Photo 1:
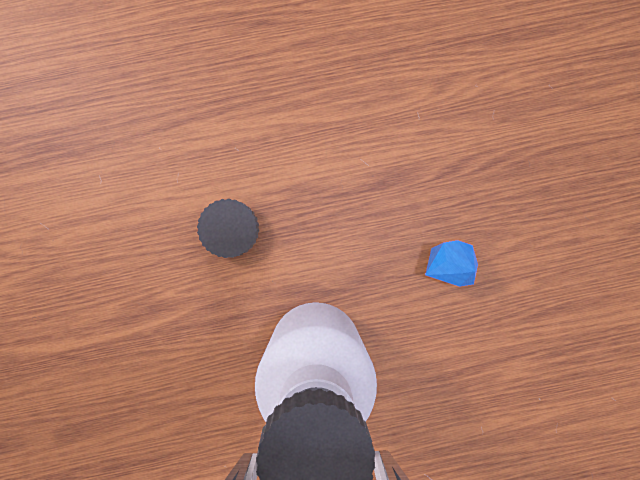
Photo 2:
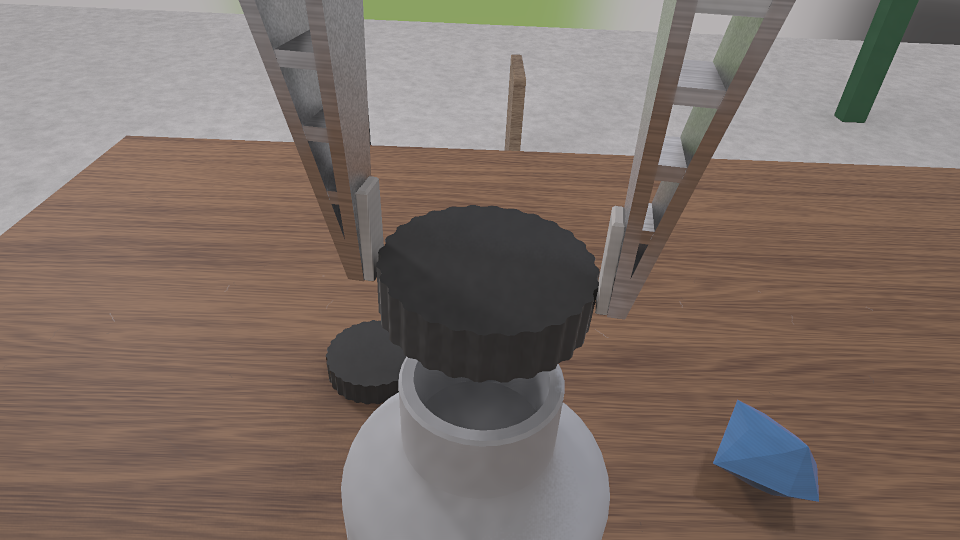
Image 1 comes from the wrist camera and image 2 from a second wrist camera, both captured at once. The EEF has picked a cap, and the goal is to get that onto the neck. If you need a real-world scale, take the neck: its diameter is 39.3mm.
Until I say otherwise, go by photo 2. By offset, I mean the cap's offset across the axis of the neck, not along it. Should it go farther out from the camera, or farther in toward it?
Farther in toward the camera, 2 mm.
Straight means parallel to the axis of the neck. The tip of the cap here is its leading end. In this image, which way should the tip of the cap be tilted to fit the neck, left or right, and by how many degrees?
Right, 2 degrees
